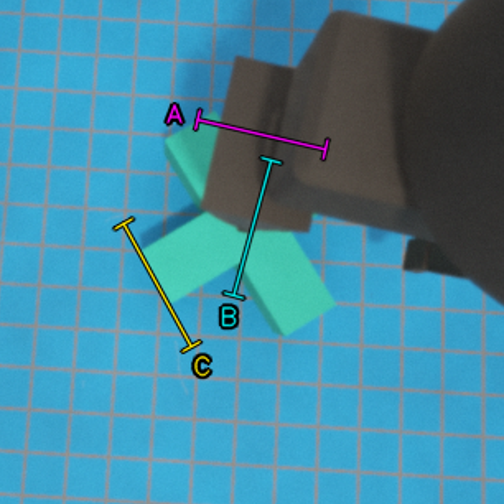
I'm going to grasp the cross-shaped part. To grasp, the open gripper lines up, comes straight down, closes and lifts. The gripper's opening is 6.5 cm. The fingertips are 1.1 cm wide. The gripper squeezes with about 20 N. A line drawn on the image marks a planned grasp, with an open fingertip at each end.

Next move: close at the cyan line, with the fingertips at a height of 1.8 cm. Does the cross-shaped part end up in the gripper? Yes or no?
Yes
